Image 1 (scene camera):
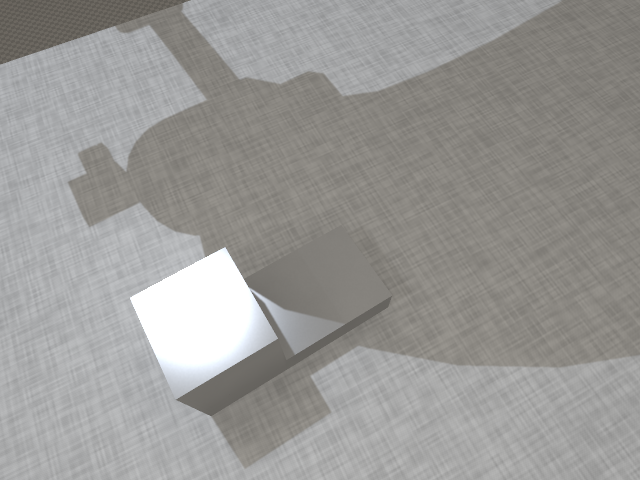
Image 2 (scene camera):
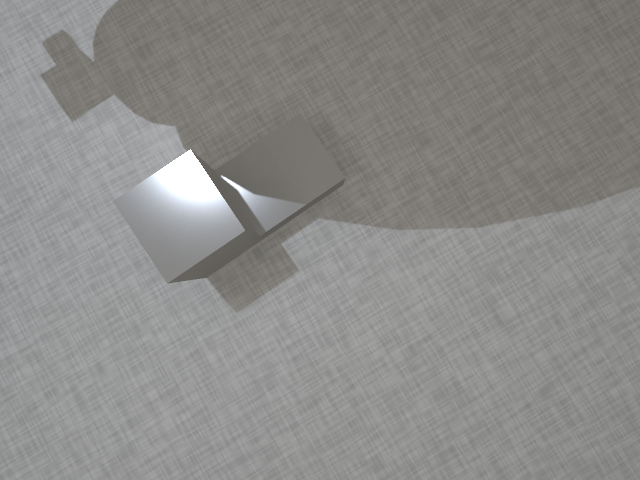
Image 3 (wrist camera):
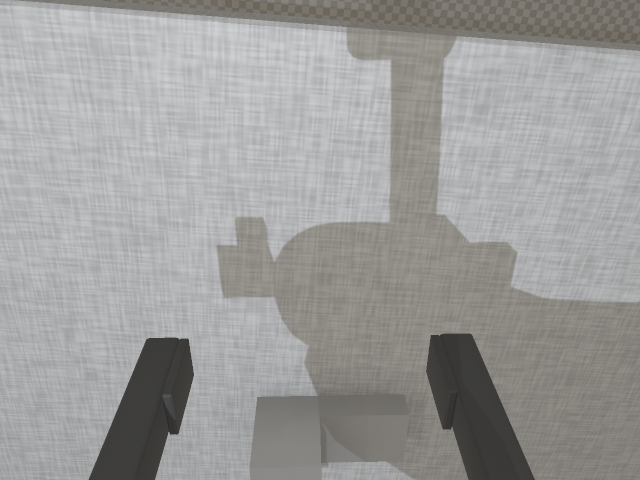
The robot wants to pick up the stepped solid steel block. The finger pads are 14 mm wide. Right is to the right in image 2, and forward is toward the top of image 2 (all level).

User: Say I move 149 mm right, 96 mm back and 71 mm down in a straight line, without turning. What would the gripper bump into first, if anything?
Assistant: Nothing
